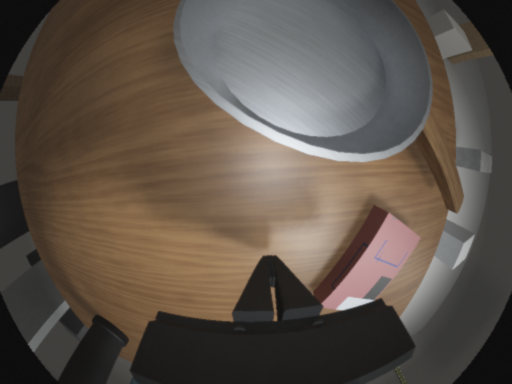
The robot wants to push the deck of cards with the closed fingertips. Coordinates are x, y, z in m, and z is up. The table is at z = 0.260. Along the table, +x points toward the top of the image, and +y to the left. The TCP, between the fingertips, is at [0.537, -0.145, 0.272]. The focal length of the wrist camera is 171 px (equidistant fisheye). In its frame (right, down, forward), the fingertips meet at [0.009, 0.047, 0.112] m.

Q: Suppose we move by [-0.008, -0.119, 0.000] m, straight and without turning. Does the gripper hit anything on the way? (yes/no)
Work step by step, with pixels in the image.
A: Path of the gripper's tip: [269, 260] to [393, 250]
Height above the table: 0.012 m to 0.012 m
After 0.058 m, a finger hits the deck of cards at [353, 267].
Answer: yes
